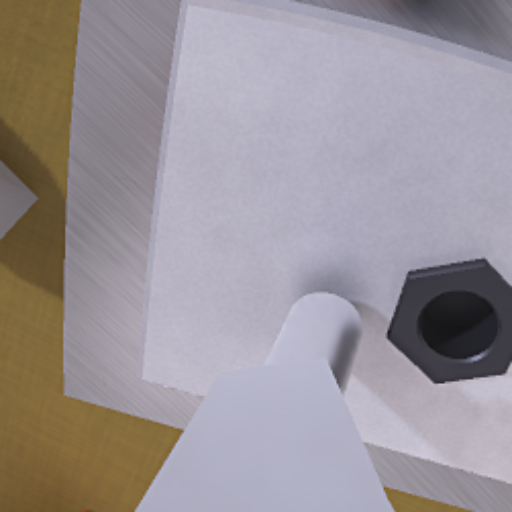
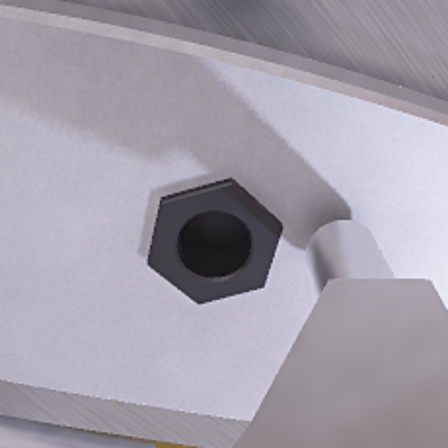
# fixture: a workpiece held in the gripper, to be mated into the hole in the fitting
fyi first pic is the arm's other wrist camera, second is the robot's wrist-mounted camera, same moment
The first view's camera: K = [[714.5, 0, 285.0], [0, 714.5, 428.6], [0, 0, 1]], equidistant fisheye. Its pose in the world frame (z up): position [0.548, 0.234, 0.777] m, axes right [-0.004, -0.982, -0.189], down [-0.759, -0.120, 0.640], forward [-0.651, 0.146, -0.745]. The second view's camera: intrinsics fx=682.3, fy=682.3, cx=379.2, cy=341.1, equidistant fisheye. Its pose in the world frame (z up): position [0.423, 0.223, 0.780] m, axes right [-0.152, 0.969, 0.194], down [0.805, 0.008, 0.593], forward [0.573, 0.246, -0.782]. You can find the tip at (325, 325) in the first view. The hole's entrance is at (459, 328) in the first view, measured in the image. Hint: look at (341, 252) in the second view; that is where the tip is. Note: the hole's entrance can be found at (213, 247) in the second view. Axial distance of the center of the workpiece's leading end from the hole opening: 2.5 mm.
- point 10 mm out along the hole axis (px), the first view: (459, 360)
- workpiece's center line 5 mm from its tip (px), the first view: (319, 341)
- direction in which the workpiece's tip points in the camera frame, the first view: [0.25, -0.64, 0.73]
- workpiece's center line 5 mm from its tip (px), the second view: (346, 265)
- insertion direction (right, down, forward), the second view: [-0.19, -0.59, 0.78]
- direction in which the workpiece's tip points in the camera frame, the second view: [-0.25, -0.59, 0.77]
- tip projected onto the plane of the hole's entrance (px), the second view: (339, 245)
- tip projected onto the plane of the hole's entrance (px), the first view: (327, 318)
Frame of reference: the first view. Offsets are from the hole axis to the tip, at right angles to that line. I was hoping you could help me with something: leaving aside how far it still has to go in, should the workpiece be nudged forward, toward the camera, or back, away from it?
forward
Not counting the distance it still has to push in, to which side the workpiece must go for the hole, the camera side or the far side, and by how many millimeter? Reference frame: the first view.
To the camera side, 1.7 mm.
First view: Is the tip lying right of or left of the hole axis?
left
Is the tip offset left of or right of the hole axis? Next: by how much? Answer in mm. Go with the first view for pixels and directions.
left, 23.1 mm
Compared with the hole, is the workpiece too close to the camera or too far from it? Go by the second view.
Too far
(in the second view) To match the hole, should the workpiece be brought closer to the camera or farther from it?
Closer
